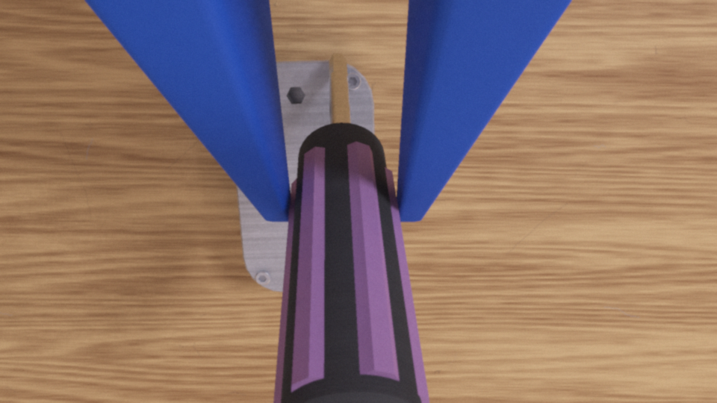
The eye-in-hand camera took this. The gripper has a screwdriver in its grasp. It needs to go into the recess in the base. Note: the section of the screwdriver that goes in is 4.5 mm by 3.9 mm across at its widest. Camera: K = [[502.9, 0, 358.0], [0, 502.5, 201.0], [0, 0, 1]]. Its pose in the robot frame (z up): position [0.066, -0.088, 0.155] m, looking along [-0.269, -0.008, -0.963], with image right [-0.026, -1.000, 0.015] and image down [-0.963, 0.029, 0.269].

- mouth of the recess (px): (295, 95)
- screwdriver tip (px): (337, 60)
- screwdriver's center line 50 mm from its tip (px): (342, 184)

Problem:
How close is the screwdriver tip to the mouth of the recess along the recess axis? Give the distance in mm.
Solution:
Can't tell exactly from nearly end-on: probably 0 to 12 mm. A look from the side would settle it.
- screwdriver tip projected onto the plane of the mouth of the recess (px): (338, 60)

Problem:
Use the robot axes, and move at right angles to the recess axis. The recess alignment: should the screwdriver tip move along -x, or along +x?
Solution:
-x

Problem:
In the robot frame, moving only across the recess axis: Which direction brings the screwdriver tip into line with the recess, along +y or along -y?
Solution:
+y

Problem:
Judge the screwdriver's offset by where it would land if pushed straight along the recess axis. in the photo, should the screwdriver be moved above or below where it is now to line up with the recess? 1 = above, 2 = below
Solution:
2

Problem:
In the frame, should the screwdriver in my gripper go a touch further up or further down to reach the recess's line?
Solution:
down

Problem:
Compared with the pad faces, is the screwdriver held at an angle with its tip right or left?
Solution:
left

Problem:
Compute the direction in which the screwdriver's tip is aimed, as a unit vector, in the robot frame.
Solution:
[0.43, 0.02, -0.90]

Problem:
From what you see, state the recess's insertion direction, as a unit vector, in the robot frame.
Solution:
[0.00, 0.00, -1.00]

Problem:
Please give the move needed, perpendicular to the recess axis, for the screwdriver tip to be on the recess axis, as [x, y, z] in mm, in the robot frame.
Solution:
[-8.7, 11.5, 0.0]

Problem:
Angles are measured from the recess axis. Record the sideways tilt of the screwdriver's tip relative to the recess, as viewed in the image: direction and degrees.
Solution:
Left, 2°

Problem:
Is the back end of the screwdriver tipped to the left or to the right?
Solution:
right

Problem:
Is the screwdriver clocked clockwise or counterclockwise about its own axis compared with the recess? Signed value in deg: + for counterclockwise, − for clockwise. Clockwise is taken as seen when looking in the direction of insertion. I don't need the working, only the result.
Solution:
-1

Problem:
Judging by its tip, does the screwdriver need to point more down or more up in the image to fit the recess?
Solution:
down
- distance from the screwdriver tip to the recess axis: 14 mm
